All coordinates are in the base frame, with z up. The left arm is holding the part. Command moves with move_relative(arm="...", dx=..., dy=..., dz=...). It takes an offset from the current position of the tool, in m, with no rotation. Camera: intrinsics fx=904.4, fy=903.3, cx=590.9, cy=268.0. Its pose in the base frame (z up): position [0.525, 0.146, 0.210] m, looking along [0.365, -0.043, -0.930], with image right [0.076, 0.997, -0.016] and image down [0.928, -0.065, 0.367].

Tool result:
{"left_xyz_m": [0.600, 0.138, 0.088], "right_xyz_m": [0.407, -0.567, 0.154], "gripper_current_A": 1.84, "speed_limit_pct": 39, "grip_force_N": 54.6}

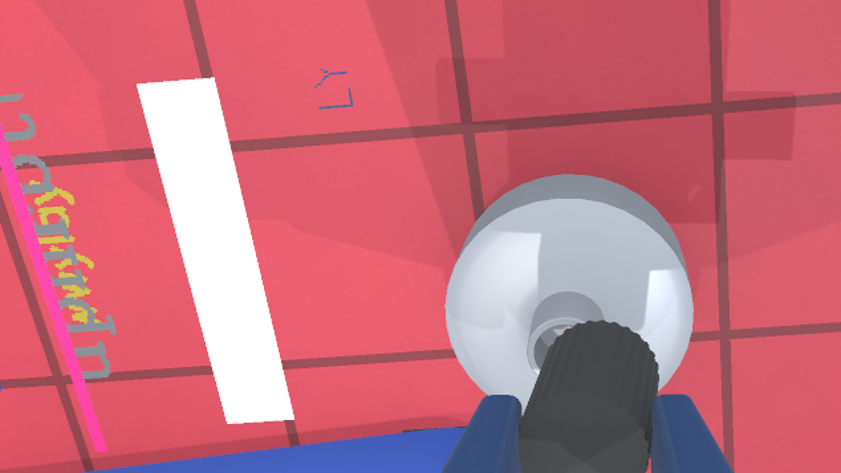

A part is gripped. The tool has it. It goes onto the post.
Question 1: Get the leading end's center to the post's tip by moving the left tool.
move_relative(arm="left", dx=0.000, dy=-0.006, dz=-0.007)
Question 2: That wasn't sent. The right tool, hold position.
move_relative(arm="right", dx=0.000, dy=0.000, dz=0.000)
